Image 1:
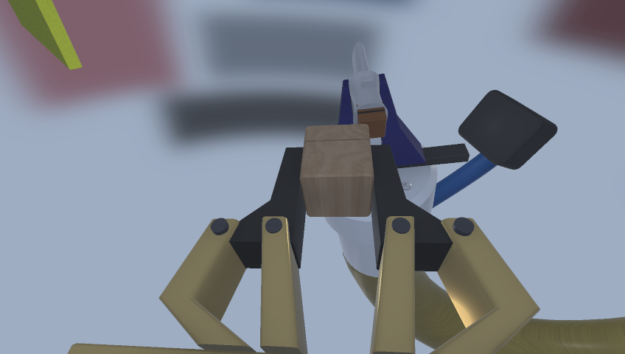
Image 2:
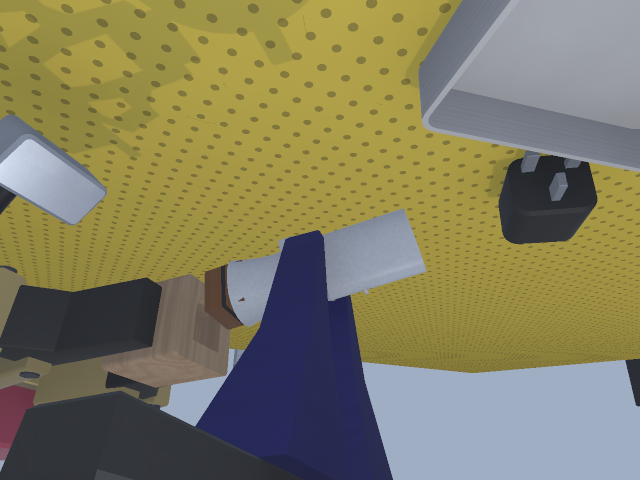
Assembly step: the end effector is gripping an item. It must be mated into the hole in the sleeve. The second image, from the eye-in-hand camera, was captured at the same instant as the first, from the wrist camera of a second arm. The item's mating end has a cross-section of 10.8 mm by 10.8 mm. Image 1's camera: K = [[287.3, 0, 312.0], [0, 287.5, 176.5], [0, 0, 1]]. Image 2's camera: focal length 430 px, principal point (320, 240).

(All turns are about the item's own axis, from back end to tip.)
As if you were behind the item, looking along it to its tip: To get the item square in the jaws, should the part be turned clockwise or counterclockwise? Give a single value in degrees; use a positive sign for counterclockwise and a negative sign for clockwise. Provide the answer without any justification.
-5
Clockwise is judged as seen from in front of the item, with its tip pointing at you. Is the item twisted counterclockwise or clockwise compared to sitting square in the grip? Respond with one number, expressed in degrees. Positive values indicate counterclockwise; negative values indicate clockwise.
-5
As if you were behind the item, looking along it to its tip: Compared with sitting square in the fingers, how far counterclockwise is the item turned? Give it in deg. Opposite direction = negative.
+5
